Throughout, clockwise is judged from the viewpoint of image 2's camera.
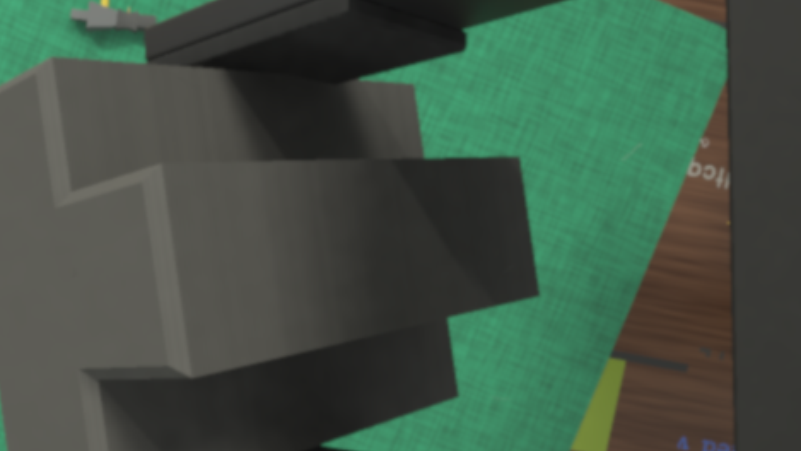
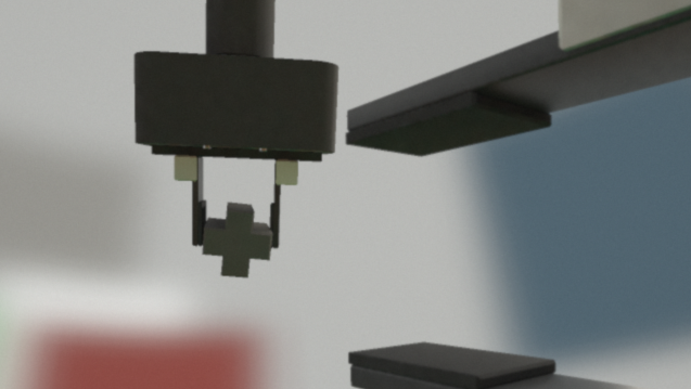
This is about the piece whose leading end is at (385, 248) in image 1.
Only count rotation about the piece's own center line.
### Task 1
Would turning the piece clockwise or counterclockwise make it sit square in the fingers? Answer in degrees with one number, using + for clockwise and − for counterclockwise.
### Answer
-4

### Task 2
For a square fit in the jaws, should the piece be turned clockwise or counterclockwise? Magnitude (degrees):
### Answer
Counterclockwise, 4°
